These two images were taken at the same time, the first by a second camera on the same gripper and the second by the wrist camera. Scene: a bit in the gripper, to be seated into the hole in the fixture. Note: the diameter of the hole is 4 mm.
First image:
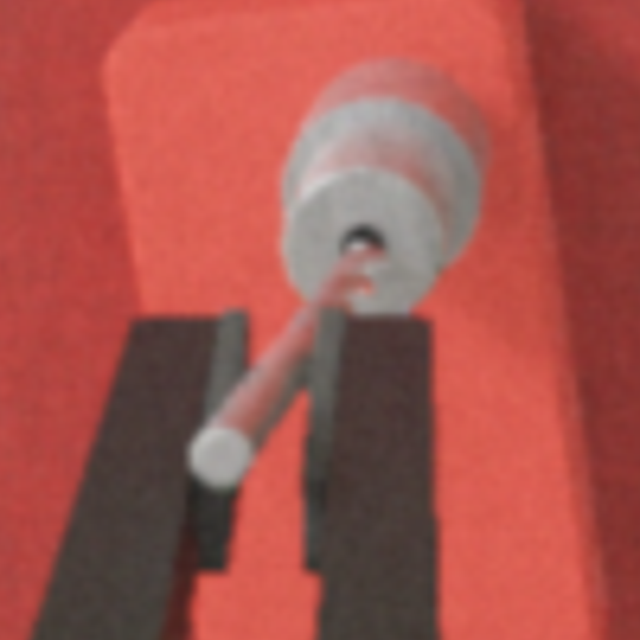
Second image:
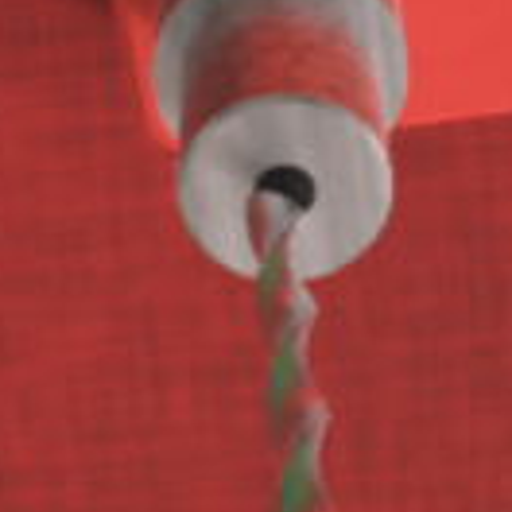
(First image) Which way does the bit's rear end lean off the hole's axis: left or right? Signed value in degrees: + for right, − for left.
-4
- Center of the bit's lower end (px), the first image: (369, 256)
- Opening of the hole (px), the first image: (363, 248)
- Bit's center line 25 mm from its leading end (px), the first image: (319, 325)
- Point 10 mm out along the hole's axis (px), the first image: (350, 284)
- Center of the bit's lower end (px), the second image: (273, 205)
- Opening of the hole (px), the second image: (284, 192)
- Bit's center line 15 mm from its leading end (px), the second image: (290, 360)
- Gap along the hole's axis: 1.8 mm
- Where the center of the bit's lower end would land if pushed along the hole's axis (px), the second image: (273, 190)
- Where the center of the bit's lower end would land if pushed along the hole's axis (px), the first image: (371, 250)
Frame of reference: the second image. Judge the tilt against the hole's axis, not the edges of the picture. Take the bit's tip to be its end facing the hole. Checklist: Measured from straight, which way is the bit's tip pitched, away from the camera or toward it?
The tip is pitched 5° toward the camera.
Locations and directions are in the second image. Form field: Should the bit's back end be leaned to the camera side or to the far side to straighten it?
The back end should be leaned 5° to the camera side.
